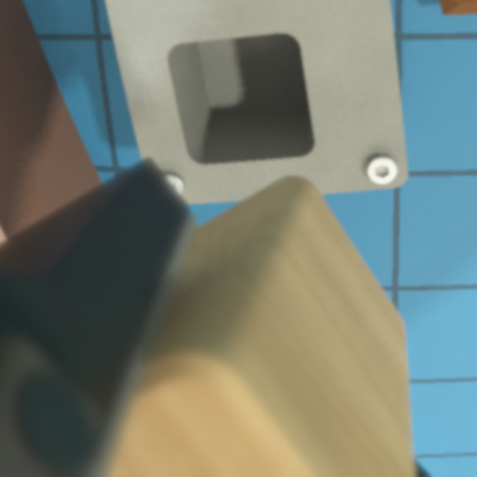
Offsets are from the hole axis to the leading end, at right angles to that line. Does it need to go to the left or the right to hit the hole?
left
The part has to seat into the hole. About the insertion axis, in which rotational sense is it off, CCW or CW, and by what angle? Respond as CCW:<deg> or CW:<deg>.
CCW:25
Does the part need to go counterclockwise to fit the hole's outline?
No
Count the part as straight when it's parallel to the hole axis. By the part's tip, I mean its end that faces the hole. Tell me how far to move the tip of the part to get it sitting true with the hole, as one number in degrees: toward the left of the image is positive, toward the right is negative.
6°
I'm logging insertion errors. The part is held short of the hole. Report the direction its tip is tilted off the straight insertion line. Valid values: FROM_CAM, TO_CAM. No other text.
FROM_CAM
